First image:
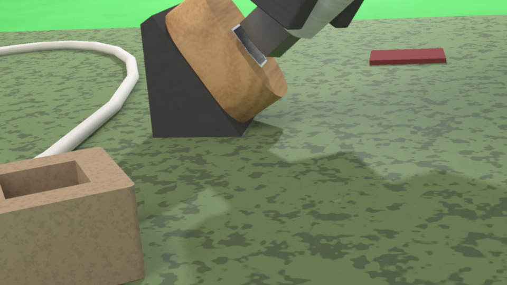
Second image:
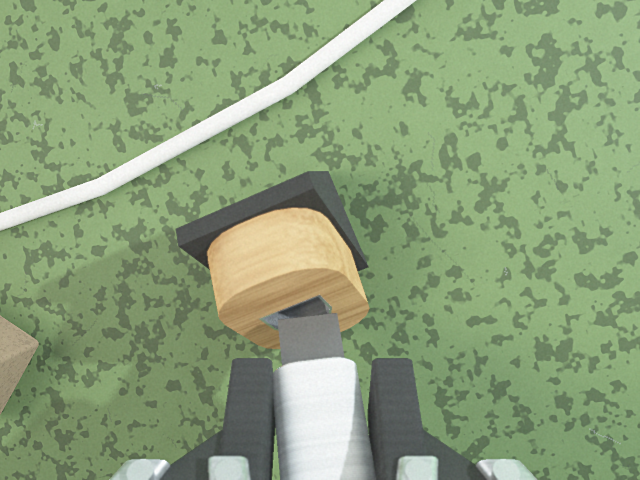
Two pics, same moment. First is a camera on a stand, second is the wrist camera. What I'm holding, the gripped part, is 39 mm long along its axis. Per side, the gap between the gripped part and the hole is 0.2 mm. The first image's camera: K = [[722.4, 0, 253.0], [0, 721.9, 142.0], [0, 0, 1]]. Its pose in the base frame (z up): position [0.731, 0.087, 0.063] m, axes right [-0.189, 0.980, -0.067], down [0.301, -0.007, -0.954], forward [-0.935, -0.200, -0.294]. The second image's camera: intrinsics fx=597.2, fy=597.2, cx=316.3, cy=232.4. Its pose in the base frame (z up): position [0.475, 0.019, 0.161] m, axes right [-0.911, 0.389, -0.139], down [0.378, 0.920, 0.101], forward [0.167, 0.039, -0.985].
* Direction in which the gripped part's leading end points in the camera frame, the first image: [-0.69, 0.59, 0.42]
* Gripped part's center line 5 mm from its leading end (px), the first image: [271, 31]
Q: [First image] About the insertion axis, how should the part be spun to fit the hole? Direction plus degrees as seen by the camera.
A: CCW 20°
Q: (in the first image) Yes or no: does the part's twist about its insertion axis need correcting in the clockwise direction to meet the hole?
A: No
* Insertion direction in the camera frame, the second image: [-0.25, -0.83, 0.50]
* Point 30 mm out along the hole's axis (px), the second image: [334, 445]
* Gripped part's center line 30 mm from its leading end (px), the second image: [325, 460]
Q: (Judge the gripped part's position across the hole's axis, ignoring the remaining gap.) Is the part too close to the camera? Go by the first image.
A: No.
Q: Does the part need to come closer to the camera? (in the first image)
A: Yes.
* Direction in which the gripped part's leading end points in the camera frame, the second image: [-0.13, -0.80, 0.59]
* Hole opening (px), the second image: [300, 316]
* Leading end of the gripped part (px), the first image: [260, 41]
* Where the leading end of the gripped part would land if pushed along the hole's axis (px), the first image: [252, 47]
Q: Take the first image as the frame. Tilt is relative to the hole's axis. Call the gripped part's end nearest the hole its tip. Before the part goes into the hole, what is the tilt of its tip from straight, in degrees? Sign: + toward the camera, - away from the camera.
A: -5°
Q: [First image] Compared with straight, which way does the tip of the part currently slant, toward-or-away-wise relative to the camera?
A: Away from the camera
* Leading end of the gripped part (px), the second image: [308, 329]
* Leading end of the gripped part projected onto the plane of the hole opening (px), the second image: [304, 316]
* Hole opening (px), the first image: [250, 45]
